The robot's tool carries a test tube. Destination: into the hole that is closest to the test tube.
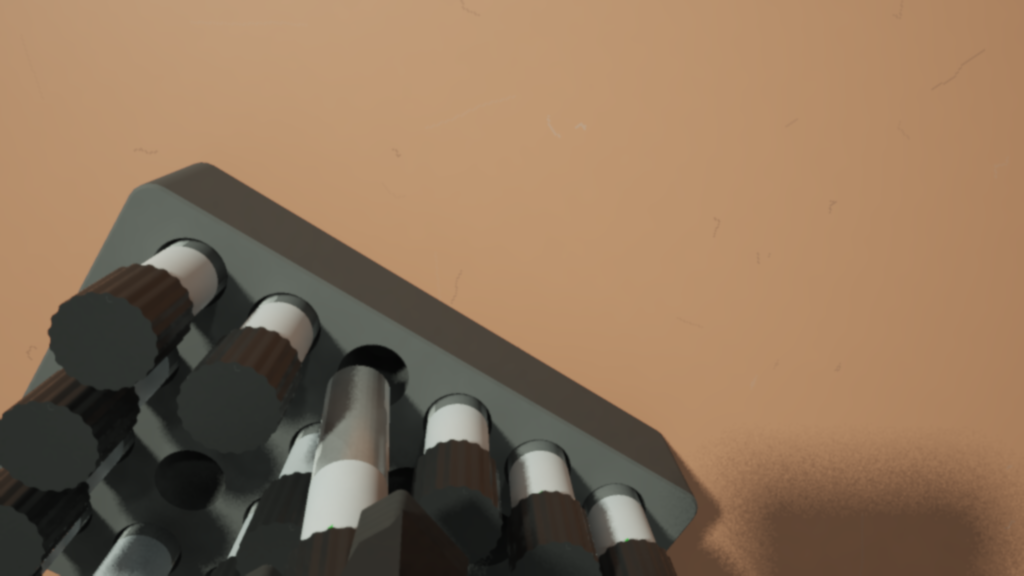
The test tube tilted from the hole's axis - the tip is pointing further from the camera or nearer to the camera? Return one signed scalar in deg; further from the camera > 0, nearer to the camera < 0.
-5
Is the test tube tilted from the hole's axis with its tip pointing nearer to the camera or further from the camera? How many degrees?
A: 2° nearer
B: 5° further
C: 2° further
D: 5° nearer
D
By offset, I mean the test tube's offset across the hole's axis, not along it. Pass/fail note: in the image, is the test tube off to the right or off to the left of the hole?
Off to the left
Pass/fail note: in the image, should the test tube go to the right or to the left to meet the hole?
To the right
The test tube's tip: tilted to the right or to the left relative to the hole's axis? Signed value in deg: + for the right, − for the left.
-7
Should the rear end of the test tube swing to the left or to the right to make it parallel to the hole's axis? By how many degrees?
7° left
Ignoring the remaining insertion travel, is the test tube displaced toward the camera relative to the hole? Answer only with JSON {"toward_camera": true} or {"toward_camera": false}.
{"toward_camera": false}
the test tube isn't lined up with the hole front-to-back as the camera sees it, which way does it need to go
forward, toward the camera
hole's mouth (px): (373,377)
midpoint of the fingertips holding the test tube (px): (349,571)
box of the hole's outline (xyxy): [337, 344, 408, 409]
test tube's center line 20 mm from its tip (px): (352,451)
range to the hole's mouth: 15.1 cm
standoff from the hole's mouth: 2.1 mm
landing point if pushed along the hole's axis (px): (359,385)
